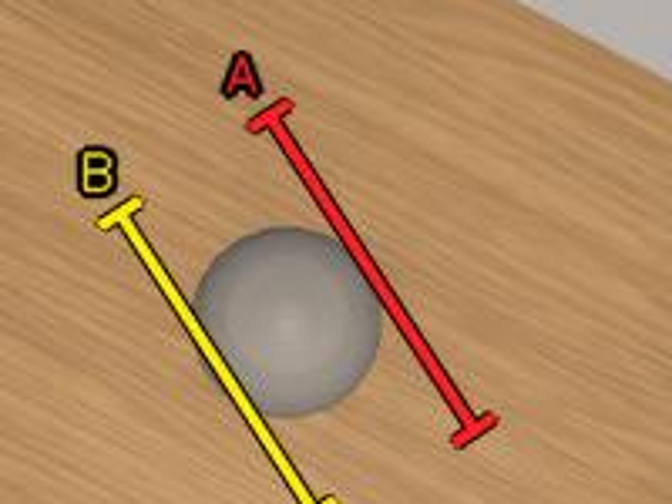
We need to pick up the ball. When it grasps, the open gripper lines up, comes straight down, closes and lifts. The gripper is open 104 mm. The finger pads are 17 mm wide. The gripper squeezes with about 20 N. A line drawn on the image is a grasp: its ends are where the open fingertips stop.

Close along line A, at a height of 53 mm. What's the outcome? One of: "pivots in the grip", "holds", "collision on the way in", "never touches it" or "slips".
never touches it
